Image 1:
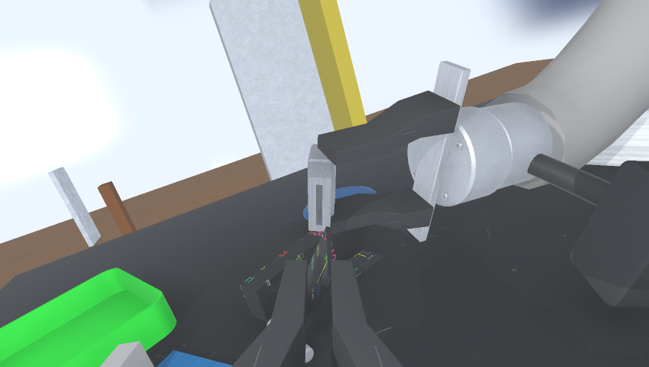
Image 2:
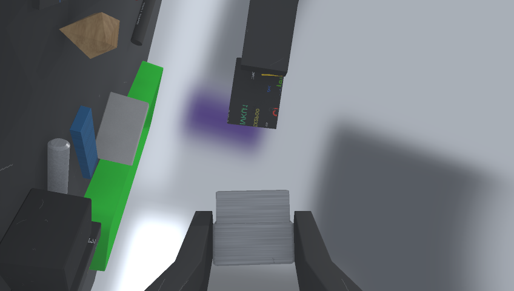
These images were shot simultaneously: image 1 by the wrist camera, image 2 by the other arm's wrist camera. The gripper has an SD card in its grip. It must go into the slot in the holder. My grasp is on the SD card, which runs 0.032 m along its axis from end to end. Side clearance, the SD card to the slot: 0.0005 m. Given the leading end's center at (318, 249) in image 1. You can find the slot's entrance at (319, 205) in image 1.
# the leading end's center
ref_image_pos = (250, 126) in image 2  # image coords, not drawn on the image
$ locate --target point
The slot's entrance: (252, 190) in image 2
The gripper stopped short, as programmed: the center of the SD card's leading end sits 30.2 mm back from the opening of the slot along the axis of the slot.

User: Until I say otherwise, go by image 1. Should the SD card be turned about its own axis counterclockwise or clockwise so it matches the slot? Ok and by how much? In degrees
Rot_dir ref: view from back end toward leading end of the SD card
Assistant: 20 deg counterclockwise
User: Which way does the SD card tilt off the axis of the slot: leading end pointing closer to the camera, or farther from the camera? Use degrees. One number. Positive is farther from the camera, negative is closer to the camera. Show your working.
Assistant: Leading end at (318, 249)
30 mm back along its center line: (317, 298)
If it were straight, that would be at (311, 308)
The difference has a component of 9.1 px closer to the camera
At about 1.81 px/mm, that's 9.1 / 1.81 = 5.0 mm
Its back end leans asin(5.0 / 30) = 10° that way, so its leading end points farther from the camera
Answer: +10
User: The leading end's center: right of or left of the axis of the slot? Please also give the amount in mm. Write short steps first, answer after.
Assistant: Leading end at (318, 249), slot at (319, 205)
Gap along the axis ≈ 30.2 mm
Pushed straight in, it lands at (323, 206)
Its miss has a component of 3.9 px right
Scale that way ≈ 2.03 px/mm
Offset = 3.9 / 2.03 = 1.9 mm
Answer: 1.9 mm right
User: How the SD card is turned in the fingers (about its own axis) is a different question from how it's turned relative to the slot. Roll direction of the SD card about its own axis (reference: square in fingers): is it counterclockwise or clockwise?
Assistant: Clockwise
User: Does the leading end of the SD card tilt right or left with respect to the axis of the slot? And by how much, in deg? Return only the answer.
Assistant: 3 deg left
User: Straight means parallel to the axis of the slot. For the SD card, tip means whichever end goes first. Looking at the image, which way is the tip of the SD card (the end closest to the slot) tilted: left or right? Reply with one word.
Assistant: left
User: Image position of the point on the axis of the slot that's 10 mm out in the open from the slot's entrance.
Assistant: (317, 218)
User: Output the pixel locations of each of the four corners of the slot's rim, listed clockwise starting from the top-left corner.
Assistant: (316, 184), (322, 184), (322, 225), (316, 225)
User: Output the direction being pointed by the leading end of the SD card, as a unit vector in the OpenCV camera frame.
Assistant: [0.00, -0.43, 0.90]
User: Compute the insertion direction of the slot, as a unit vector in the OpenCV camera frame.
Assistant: [0.07, -0.57, 0.82]
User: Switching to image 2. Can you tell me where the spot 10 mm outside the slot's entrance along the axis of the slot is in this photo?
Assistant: (251, 169)
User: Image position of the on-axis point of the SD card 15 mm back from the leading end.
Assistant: (255, 94)
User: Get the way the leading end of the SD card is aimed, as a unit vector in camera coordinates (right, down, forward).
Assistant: [-0.15, 0.99, -0.02]
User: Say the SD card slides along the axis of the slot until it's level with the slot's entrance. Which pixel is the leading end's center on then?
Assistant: (252, 191)
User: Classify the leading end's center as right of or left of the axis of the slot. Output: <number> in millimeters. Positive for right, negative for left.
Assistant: -0.1
